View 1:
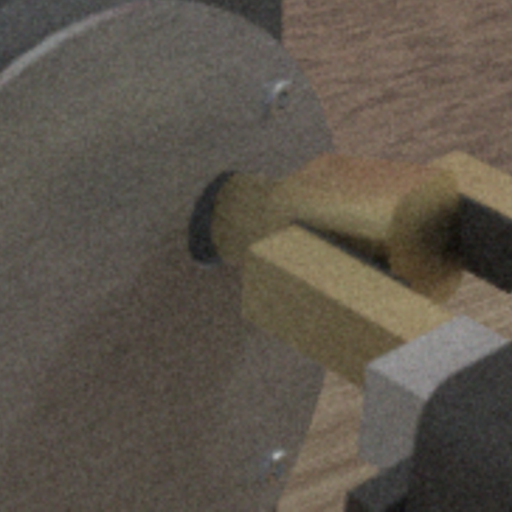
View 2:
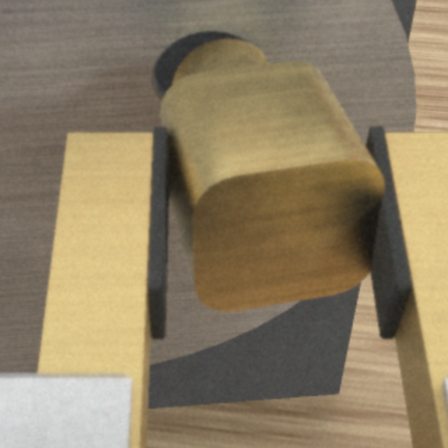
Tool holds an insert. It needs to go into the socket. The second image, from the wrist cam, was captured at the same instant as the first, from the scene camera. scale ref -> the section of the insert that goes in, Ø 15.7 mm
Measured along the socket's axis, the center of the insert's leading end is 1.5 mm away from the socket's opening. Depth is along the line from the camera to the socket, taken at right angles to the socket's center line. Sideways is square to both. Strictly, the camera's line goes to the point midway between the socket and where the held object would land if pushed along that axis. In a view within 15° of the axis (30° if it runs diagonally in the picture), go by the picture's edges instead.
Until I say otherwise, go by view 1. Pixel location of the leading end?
[235, 217]
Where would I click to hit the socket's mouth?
[221, 219]
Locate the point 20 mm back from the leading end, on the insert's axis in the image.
[336, 234]
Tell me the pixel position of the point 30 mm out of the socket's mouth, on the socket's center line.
[363, 275]
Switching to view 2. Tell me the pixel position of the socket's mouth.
[207, 76]
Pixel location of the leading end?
[221, 80]
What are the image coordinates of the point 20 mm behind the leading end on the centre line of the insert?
[253, 157]
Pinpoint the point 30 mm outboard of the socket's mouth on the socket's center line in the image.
[228, 221]
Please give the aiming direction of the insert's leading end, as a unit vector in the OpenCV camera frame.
[-0.20, -0.56, 0.80]
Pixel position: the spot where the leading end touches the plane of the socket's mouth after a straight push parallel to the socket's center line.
[220, 74]
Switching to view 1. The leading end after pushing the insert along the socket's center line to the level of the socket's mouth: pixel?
[228, 215]
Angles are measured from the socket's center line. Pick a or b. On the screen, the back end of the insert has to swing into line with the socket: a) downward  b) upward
a
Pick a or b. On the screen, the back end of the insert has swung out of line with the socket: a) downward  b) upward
b
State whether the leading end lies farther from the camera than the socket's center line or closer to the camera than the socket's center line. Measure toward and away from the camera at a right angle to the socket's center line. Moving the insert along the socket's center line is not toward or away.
farther
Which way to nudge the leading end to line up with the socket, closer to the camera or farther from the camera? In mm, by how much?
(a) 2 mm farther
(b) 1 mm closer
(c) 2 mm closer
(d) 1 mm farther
c
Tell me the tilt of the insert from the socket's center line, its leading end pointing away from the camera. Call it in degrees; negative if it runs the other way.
-1.5
